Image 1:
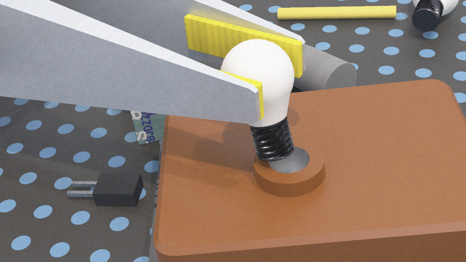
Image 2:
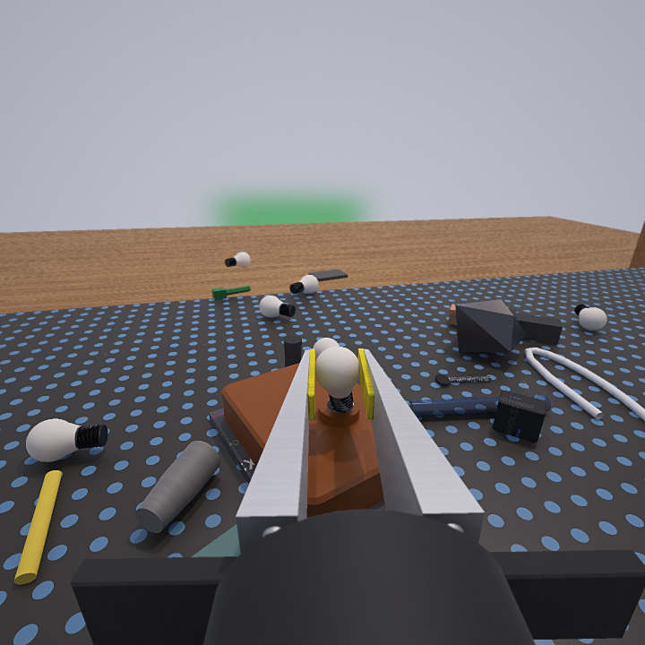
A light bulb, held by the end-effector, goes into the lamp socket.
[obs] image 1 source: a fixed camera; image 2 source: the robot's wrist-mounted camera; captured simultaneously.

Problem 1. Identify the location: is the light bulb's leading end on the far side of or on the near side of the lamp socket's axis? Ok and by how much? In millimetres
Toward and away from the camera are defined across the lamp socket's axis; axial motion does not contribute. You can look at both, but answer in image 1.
Far side, 1 mm
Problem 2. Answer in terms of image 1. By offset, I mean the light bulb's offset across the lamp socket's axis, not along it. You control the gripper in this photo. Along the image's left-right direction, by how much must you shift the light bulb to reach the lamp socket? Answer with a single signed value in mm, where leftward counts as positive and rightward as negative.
-4 mm
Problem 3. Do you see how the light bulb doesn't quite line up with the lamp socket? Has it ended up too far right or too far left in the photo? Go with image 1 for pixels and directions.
It's ended up too far left.
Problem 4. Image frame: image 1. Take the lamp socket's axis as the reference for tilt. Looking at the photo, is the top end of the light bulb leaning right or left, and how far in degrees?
Left, 8°
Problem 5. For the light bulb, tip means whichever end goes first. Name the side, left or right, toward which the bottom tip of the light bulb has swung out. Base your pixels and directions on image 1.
right
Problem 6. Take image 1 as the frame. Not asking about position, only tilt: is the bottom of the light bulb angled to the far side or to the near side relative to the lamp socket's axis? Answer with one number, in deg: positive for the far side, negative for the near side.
-14
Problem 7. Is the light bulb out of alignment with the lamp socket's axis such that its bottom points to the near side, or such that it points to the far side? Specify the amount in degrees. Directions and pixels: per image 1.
Near side, 14 deg
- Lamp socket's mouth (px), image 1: [288, 159]
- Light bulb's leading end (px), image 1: [275, 153]
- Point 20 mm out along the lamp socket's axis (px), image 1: [284, 107]
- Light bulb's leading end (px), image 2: [342, 405]
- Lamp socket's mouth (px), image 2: [338, 405]
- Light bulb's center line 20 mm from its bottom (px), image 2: [338, 377]
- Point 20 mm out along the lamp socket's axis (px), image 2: [340, 371]
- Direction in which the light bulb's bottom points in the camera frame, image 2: [0.12, 0.78, 0.61]
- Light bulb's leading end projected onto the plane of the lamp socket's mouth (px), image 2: [342, 409]
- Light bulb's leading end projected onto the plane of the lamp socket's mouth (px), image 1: [276, 159]
